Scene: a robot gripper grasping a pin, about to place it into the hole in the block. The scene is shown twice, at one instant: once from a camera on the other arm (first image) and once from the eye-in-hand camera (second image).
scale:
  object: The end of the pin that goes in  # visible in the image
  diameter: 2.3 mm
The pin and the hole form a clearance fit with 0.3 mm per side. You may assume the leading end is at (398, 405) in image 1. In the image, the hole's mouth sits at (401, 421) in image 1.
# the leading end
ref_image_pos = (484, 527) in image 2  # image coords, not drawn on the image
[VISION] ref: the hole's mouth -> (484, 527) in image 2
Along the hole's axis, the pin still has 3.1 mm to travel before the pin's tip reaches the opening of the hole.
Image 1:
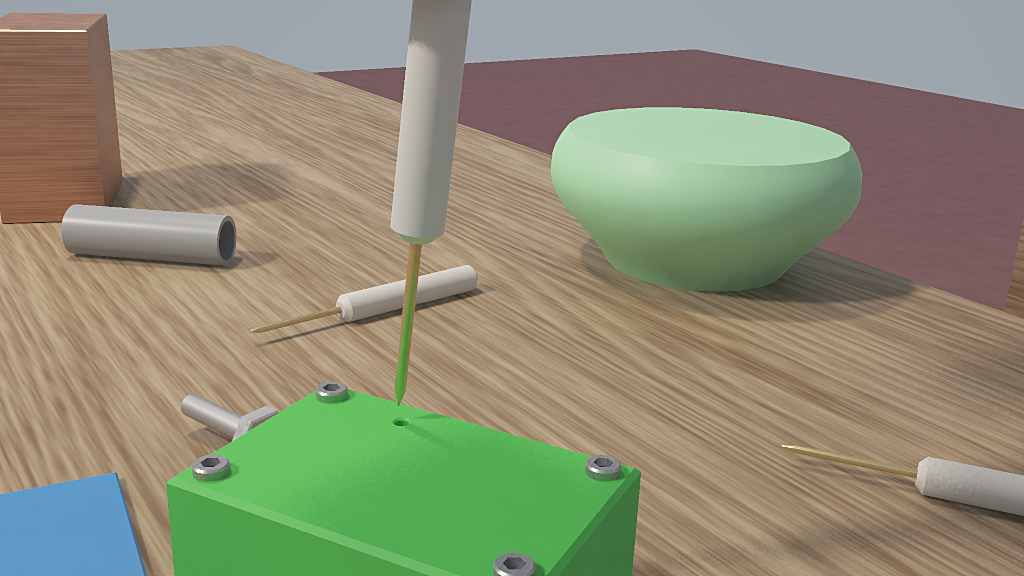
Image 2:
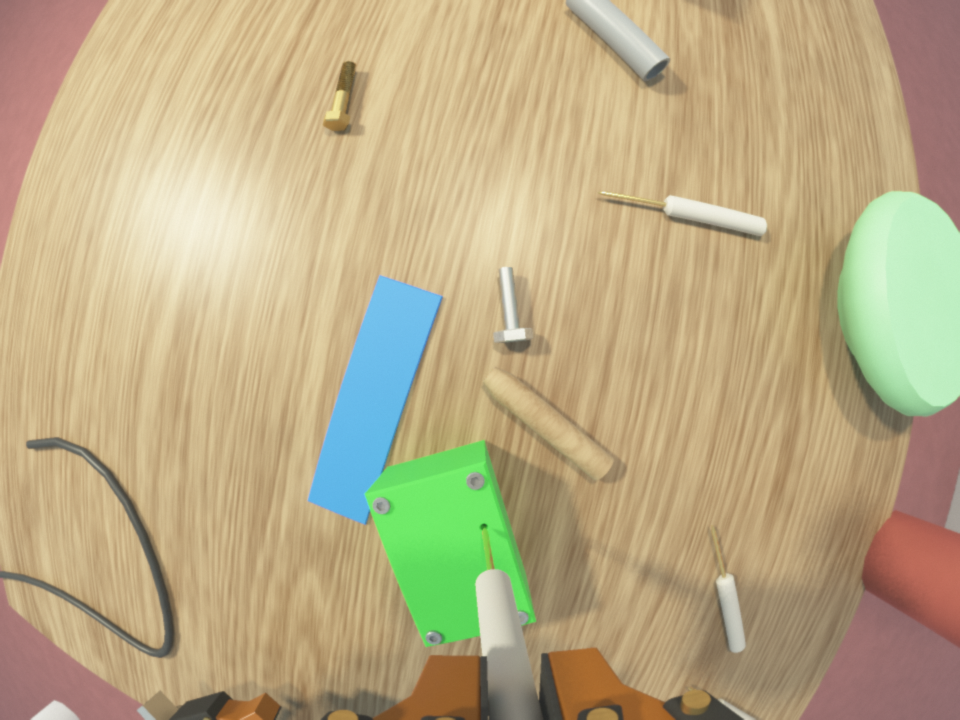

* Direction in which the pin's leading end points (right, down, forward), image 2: [-0.06, -0.08, 0.99]
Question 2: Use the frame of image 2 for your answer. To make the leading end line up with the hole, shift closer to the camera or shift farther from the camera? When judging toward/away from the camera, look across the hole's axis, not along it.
Farther
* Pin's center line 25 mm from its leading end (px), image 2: (489, 562)
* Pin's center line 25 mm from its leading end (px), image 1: (411, 288)
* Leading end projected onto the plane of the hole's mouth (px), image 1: (398, 419)
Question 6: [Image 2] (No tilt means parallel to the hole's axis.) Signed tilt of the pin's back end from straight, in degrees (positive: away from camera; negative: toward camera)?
+4.8°
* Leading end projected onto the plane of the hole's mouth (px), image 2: (484, 524)
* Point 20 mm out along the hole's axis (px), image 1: (401, 328)
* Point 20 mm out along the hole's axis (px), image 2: (484, 549)
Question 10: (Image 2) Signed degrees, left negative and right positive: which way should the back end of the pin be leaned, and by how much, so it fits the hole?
-3.2°
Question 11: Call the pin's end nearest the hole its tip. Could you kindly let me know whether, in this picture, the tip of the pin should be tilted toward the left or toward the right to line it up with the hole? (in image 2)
The tip should be tilted toward the right.
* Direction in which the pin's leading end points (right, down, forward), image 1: [-0.13, 0.92, 0.36]
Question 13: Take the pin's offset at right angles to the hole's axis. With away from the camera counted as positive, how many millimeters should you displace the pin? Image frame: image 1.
-1 mm
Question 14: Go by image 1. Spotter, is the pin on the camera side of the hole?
No
